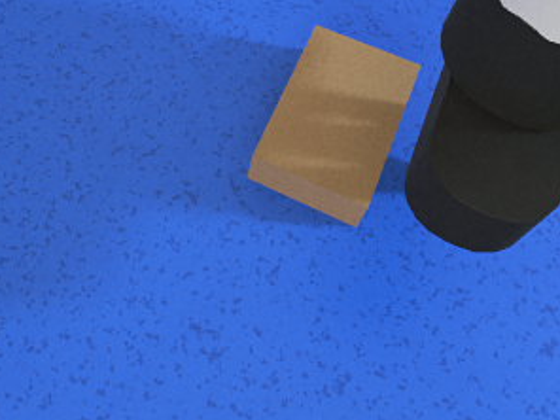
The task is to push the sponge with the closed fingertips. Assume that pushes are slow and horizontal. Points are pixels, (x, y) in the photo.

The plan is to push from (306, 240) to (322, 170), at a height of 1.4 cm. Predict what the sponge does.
It slides along with almost no turn.
